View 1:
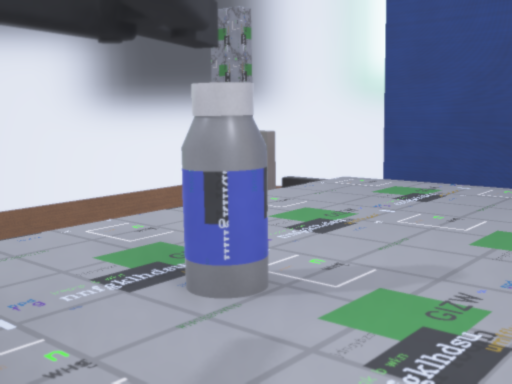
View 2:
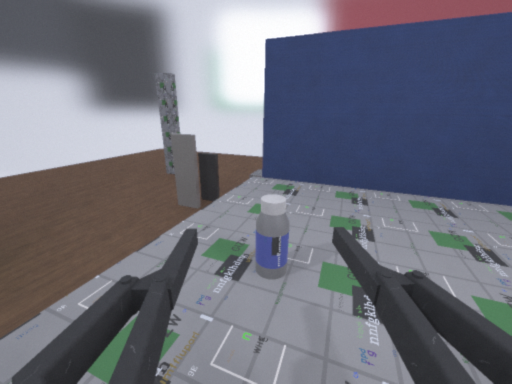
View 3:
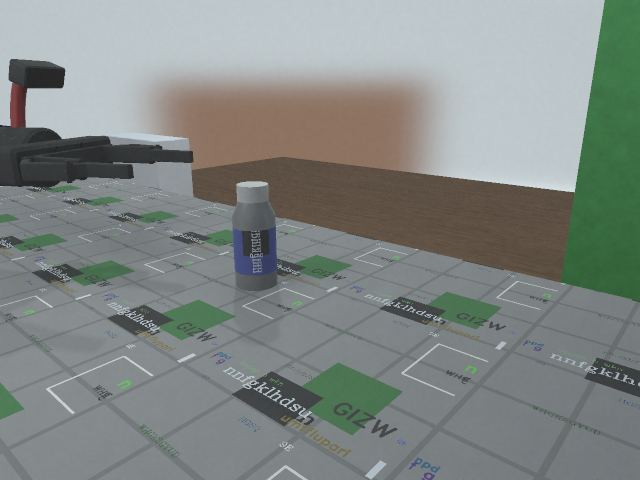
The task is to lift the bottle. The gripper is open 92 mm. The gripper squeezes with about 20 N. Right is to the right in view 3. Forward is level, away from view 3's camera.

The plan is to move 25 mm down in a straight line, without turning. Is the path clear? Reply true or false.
true
